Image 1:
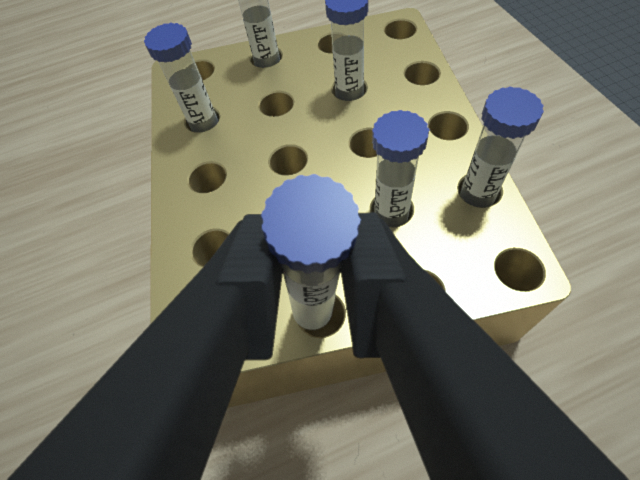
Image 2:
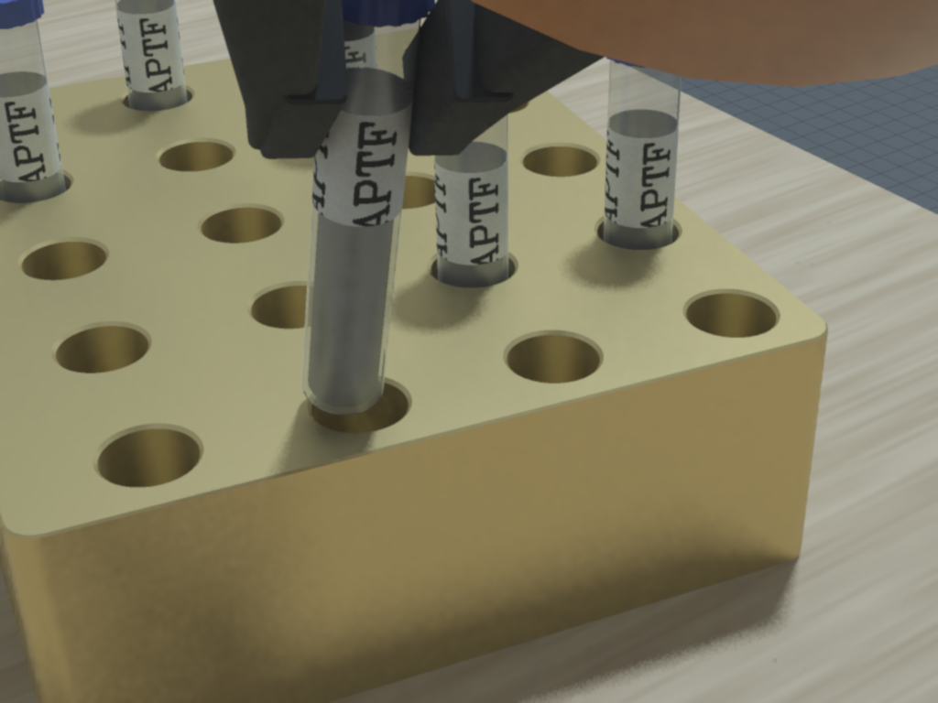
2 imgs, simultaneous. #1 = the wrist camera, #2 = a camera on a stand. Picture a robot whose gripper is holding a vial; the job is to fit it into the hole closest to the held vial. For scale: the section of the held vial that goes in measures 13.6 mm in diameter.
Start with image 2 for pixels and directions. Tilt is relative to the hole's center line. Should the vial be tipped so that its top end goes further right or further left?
left
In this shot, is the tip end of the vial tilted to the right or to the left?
It's tilted to the left.
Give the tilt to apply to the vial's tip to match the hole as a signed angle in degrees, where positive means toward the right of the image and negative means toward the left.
+6.5°
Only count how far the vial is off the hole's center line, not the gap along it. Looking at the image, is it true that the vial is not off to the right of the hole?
Yes
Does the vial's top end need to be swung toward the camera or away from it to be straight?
The top end needs to be swung away from the camera.
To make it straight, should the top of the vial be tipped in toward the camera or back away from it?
It should be tipped 7.9 degrees back away from the camera.
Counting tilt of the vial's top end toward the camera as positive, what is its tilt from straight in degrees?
7.9°
